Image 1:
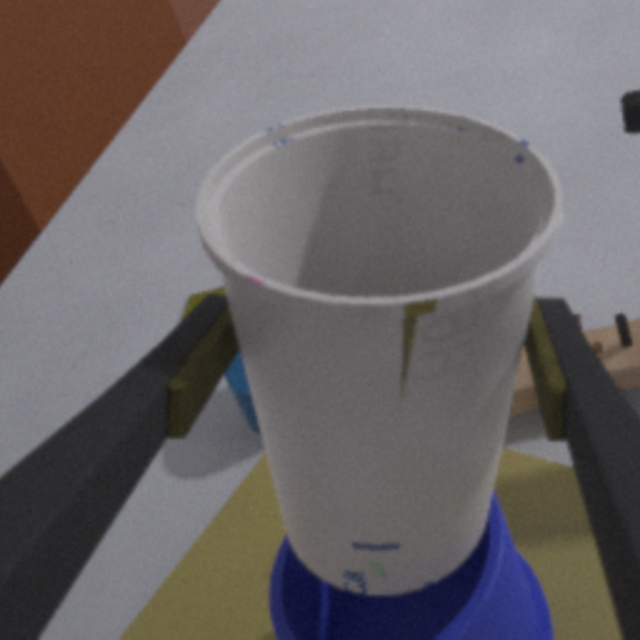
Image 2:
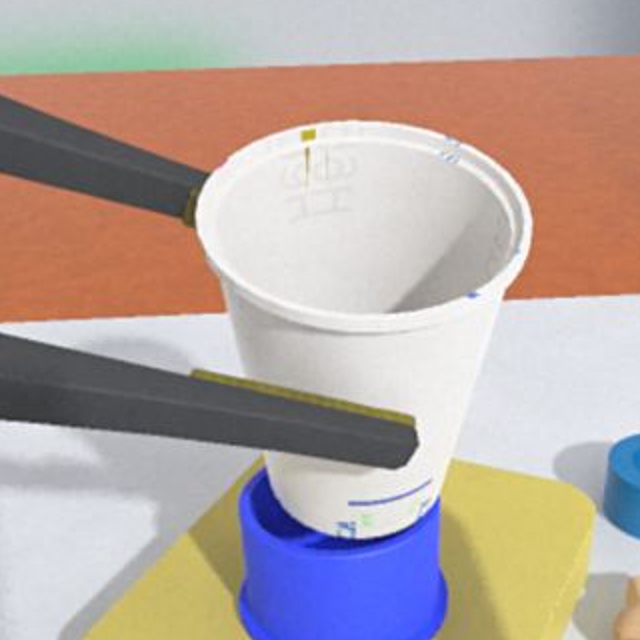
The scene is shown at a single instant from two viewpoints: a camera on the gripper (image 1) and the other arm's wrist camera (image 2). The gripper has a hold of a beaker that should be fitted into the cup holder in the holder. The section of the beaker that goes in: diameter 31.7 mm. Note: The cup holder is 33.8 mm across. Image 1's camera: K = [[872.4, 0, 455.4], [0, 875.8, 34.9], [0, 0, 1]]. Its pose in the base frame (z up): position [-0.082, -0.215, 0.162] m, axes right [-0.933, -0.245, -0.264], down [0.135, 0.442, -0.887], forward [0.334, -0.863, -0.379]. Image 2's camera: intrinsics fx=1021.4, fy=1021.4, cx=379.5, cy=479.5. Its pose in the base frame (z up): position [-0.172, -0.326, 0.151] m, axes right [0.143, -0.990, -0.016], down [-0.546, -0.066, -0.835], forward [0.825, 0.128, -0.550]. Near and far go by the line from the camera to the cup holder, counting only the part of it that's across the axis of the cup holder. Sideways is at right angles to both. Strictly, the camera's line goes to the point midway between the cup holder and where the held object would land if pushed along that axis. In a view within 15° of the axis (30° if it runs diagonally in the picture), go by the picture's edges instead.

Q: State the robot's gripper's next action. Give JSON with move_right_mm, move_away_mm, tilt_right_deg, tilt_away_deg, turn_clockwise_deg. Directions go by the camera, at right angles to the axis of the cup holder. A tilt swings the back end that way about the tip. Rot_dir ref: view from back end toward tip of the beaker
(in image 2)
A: {"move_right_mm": -3.4, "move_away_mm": 2.1, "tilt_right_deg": -2, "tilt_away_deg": 16, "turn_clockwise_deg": 0}
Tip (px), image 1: (387, 496)
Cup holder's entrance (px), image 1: (385, 550)
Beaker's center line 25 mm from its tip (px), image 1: (385, 369)
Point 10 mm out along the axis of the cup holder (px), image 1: (365, 506)
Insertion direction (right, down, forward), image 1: [0.26, 0.89, 0.38]
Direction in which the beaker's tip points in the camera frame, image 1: [-0.02, 0.93, 0.37]
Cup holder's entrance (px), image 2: (339, 496)
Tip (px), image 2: (356, 468)
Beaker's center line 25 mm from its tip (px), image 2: (359, 368)
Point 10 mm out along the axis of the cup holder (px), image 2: (337, 451)
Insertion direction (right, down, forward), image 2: [0.02, 0.84, 0.55]
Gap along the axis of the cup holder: 7.4 mm
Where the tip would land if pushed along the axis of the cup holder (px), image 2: (357, 501)
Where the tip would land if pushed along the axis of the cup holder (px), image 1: (400, 528)
